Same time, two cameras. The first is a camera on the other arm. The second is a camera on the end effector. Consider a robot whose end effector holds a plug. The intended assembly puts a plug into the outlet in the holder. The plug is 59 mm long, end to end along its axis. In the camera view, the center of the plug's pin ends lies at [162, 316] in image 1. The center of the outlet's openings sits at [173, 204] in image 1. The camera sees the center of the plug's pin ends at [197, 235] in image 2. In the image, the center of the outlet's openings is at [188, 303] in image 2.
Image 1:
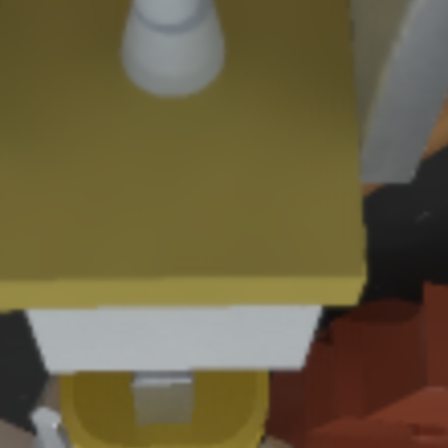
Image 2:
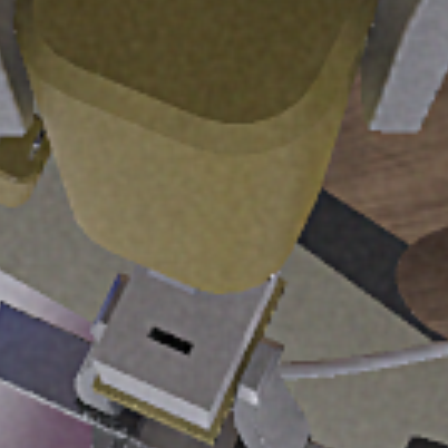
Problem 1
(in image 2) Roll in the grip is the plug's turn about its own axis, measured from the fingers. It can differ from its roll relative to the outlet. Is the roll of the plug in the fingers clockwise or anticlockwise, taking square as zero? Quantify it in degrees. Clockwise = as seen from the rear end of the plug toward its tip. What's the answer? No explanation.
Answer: Clockwise, 26°
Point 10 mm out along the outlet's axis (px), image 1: [173, 249]
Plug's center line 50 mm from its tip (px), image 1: [166, 426]
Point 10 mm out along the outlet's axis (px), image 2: [187, 285]
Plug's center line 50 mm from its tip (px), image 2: [197, 39]
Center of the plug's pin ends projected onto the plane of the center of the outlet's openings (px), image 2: [198, 301]
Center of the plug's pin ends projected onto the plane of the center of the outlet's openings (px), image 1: [157, 194]
